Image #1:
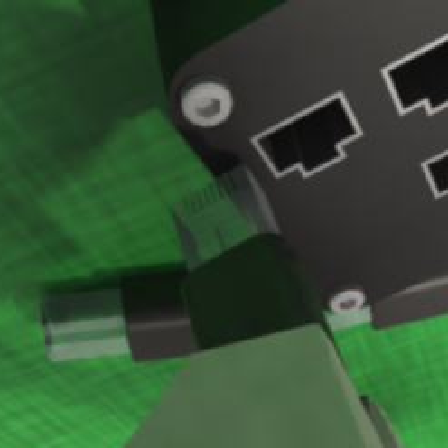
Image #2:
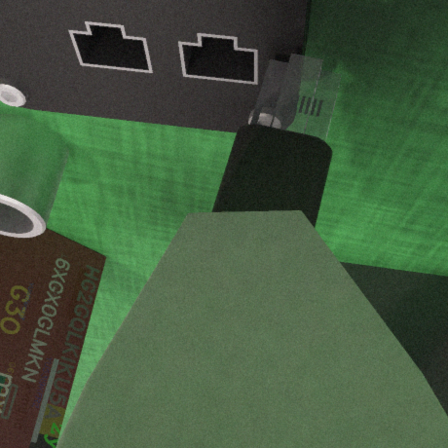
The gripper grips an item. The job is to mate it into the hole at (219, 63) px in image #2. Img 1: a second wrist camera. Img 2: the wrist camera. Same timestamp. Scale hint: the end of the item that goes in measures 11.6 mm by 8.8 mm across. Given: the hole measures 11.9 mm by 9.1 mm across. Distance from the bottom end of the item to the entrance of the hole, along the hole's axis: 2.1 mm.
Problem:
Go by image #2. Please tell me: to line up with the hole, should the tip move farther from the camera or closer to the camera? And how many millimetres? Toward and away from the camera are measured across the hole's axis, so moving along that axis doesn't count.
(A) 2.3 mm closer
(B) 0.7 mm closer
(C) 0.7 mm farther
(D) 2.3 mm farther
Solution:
D
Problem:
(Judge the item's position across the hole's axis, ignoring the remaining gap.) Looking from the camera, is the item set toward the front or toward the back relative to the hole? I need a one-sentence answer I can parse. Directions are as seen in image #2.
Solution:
It is set toward the front.
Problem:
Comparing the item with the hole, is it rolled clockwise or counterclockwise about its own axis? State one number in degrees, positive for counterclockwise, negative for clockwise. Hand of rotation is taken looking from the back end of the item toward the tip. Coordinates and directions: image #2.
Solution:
-2
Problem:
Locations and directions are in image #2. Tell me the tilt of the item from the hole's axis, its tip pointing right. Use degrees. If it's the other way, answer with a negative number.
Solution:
6
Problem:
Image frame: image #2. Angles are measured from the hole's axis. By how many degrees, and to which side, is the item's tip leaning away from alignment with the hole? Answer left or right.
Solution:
6 degrees, right
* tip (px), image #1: [217, 199]
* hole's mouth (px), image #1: [307, 136]
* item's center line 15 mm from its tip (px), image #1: [244, 278]
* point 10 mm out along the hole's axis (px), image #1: [323, 191]
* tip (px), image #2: [303, 79]
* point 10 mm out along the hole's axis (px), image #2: [208, 110]
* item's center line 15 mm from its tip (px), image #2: [283, 154]
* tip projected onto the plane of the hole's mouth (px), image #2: [305, 69]
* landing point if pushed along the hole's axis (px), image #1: [215, 188]
